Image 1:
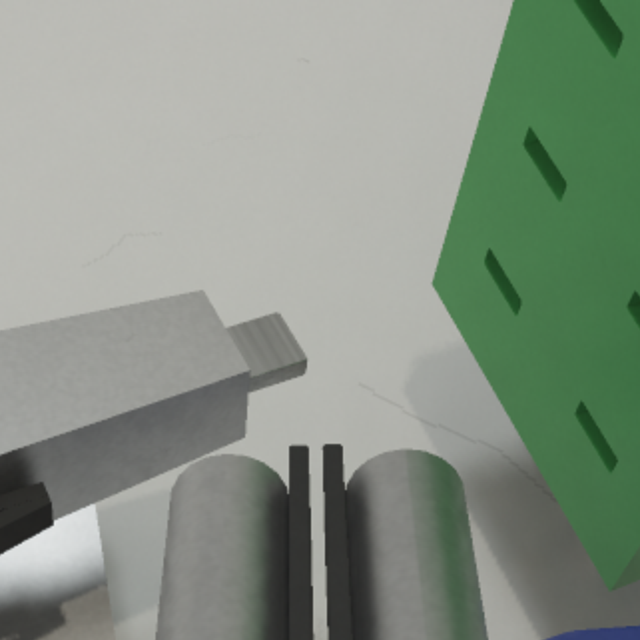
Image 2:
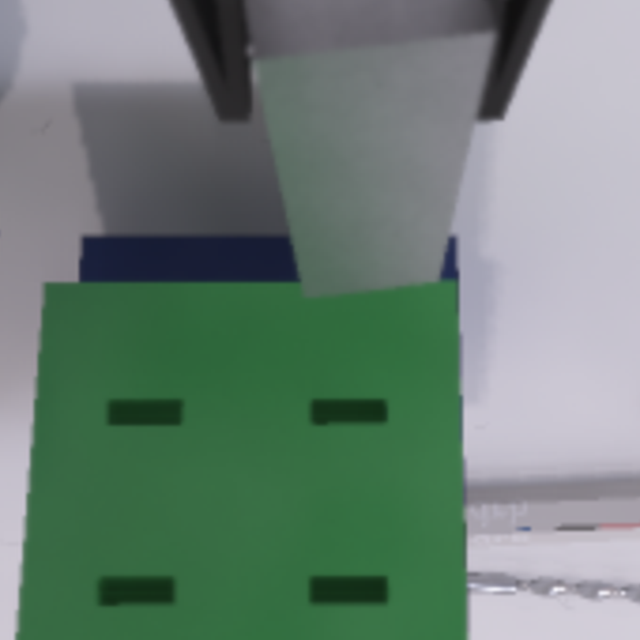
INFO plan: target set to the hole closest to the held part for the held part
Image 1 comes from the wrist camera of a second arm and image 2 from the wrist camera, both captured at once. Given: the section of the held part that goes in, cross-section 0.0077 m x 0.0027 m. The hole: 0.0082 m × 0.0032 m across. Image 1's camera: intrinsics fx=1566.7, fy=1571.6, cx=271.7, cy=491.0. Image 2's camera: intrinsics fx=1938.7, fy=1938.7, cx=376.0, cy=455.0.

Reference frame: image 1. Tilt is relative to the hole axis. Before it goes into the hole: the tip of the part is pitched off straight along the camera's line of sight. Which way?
Away from the lens
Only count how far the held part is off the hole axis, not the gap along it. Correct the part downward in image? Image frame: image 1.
Yes
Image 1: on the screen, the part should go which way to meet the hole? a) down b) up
a
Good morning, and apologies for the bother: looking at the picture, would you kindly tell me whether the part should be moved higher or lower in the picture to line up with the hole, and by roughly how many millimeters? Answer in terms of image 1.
Lower, by 1.0 mm
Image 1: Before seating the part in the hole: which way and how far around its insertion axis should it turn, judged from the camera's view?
clockwise 7.8°
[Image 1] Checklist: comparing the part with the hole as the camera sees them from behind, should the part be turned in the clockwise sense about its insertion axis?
Yes
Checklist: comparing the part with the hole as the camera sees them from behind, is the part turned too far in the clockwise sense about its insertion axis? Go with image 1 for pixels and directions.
No
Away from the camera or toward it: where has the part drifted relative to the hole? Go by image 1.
Away from it
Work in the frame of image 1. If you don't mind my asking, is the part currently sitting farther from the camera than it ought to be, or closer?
farther
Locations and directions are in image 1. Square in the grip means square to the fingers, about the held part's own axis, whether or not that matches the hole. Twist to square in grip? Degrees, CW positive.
+7.8°
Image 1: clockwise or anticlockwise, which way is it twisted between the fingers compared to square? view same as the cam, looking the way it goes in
anticlockwise
